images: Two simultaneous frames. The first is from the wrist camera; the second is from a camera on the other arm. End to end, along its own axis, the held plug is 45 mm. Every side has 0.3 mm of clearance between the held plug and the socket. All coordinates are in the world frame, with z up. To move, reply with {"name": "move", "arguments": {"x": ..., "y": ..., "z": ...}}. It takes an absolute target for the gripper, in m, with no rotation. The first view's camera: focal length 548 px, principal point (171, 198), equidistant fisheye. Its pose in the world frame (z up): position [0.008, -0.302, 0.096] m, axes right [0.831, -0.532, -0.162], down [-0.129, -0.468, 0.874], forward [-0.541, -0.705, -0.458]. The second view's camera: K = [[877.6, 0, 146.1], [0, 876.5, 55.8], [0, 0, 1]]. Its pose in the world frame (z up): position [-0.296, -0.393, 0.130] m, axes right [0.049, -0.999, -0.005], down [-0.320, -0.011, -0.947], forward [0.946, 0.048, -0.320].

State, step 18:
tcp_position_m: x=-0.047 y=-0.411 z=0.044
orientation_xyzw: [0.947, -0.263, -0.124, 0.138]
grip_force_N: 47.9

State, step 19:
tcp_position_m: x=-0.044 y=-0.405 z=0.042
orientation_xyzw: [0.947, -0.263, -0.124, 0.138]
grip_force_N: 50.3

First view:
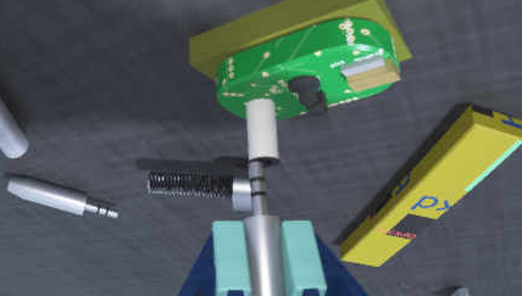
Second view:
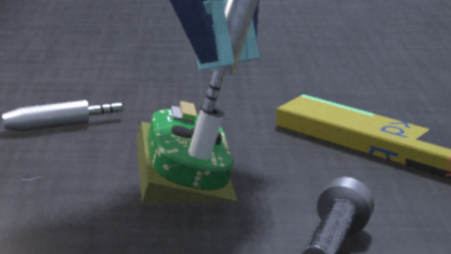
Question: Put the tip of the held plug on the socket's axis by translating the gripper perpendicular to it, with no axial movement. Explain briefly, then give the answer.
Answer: Now at x=-0.044 y=-0.405 z=0.042
Move by x=0.001 y=-0.002 z=0.000
x: -0.044 + 0.001 = -0.043
y: -0.405 - 0.002 = -0.407
z: 0.042 + 0.000 = 0.042
Answer: {"name": "move", "arguments": {"x": -0.043, "y": -0.407, "z": 0.042}}

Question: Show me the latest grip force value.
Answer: 50.3 N

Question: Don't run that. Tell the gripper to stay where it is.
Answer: {"name": "move", "arguments": {"x": -0.044, "y": -0.405, "z": 0.042}}

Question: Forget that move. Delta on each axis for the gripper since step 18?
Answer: x=0.003 y=0.006 z=-0.002
